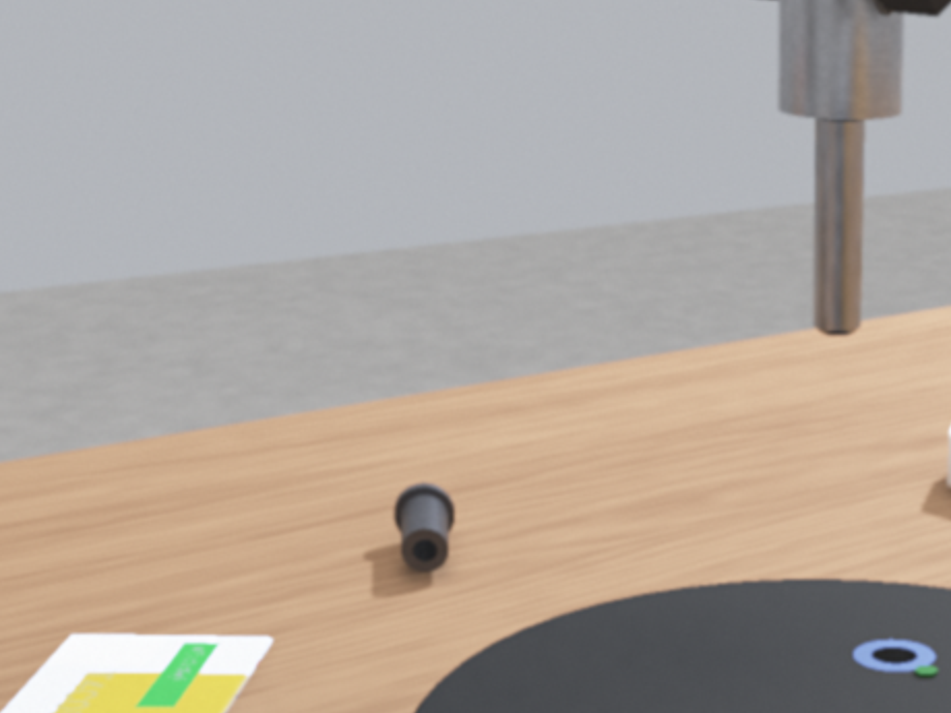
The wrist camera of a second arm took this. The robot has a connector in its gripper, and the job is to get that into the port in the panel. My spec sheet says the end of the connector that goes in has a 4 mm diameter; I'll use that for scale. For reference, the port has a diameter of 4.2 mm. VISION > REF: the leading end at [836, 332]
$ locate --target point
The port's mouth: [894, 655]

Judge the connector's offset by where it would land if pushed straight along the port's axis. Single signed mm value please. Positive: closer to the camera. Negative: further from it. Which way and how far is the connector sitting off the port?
2.9

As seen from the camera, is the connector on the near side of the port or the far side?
near

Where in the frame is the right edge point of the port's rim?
[917, 656]

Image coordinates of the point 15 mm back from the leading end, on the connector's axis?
[839, 148]

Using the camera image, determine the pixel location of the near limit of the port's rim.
[894, 664]

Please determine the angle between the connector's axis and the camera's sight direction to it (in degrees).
76

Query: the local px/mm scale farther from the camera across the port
4.2

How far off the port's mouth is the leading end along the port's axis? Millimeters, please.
30.1 mm

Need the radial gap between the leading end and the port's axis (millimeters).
6.5
